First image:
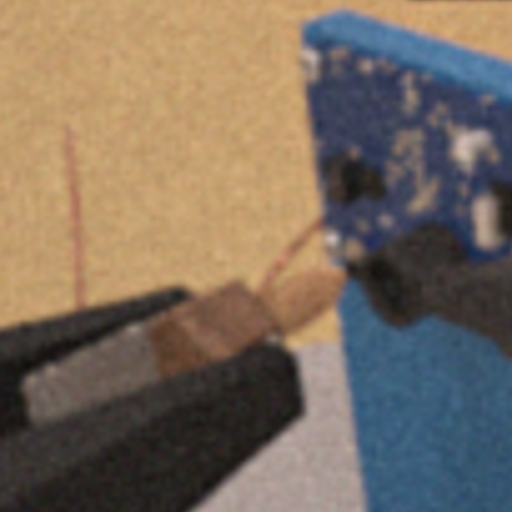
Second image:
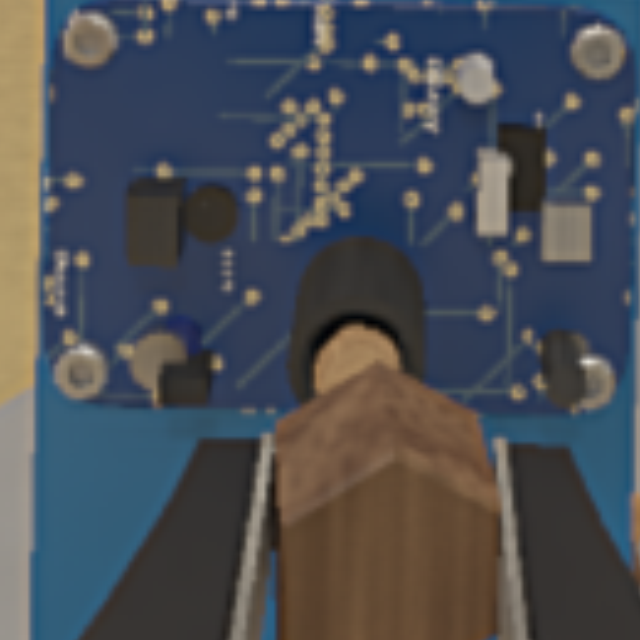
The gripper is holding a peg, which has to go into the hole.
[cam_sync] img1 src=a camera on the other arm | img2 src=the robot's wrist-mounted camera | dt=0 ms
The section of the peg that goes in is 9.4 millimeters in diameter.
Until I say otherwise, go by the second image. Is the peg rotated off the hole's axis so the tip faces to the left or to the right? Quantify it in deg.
Left, 7 deg

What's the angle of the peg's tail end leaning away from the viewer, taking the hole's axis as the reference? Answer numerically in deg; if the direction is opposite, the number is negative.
0

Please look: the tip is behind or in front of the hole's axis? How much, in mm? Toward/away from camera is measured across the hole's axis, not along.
In front, 8.1 mm
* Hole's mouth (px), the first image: (385, 290)
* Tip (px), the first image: (338, 275)
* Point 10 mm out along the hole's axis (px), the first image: (346, 311)
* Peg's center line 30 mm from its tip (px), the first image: (223, 348)
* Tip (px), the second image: (353, 344)
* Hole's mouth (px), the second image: (356, 364)
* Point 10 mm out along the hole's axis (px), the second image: (353, 412)
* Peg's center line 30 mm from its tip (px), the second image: (381, 516)
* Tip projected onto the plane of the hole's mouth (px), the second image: (356, 298)
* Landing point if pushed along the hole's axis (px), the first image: (380, 254)

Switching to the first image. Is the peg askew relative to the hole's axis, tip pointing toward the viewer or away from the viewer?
Away

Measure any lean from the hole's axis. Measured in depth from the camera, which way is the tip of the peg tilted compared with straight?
Away from the camera
